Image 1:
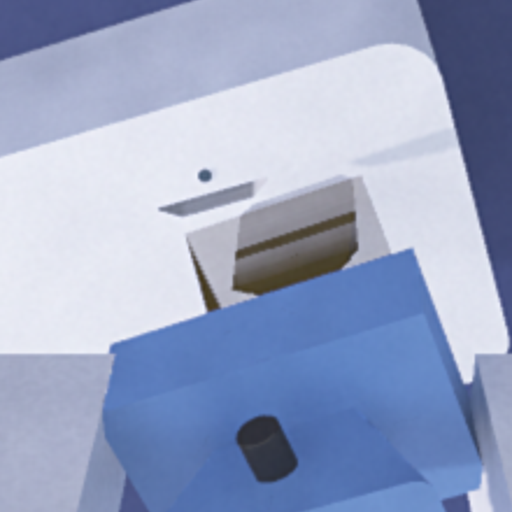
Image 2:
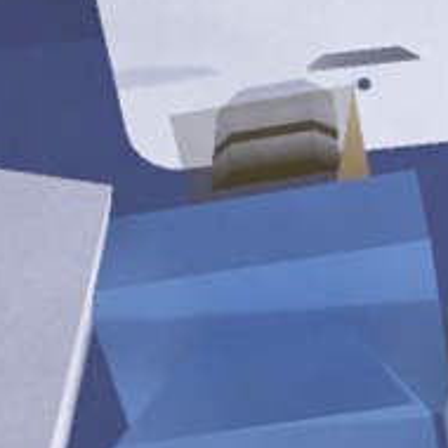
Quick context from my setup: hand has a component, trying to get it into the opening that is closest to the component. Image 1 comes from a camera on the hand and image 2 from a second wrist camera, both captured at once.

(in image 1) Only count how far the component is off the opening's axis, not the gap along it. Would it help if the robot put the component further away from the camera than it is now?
Yes

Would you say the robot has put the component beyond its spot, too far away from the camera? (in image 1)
No

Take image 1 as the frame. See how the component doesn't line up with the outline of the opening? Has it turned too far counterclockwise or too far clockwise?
counterclockwise

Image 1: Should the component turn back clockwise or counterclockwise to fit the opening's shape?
clockwise

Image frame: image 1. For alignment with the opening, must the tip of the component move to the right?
no
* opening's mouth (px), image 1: (214, 200)
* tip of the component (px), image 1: (298, 195)
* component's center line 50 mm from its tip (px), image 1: (295, 433)
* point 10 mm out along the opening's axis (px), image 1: (210, 234)
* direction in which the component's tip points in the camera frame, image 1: [0.01, -0.51, 0.86]
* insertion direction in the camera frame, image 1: [0.00, -0.51, 0.86]
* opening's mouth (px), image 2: (361, 58)
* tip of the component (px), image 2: (273, 89)
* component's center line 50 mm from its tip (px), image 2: (275, 335)
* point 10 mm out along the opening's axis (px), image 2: (366, 92)
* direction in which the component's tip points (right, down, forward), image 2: [-0.01, -0.51, 0.86]
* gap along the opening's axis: 6 mm
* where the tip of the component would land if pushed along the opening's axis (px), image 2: (273, 68)
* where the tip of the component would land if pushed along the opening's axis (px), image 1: (298, 175)

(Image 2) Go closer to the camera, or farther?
Closer.

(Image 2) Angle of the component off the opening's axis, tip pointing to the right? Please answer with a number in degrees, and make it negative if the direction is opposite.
-1

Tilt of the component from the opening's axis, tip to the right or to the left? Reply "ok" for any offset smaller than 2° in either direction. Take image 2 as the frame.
ok
